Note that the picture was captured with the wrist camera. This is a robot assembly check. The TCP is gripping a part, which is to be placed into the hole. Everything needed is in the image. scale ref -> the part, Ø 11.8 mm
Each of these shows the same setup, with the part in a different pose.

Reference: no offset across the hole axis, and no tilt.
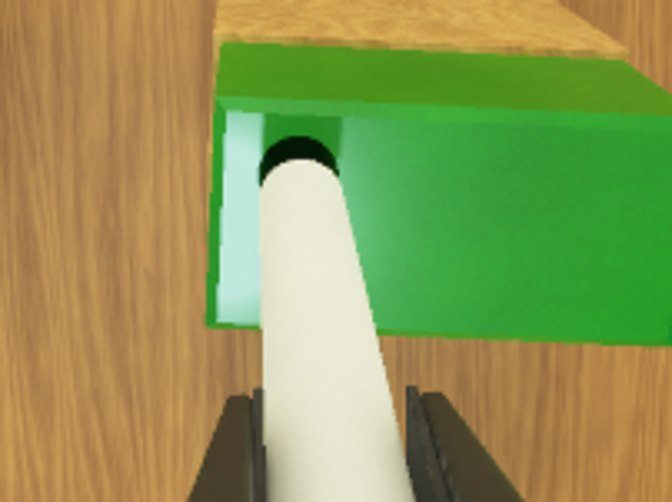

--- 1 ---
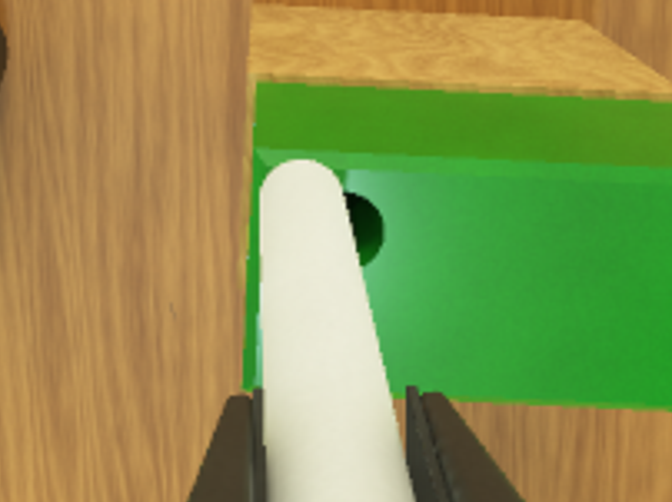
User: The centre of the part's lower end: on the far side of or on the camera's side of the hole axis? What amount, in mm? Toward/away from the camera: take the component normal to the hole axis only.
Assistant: 6 mm to the camera's side
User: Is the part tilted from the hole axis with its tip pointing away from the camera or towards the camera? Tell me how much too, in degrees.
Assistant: 0 degrees
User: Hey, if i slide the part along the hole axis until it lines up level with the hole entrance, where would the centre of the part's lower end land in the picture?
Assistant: (301,199)
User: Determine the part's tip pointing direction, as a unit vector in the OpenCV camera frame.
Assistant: [0.00, -0.21, 0.98]
